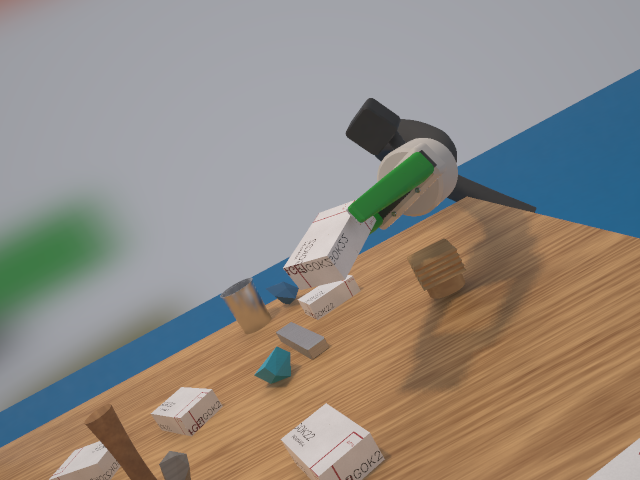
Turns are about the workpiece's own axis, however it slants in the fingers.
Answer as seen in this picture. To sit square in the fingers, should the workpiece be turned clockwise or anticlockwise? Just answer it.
anticlockwise
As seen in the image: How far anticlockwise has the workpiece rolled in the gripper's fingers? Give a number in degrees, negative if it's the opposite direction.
-23
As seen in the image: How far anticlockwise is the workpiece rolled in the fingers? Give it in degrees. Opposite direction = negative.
-23
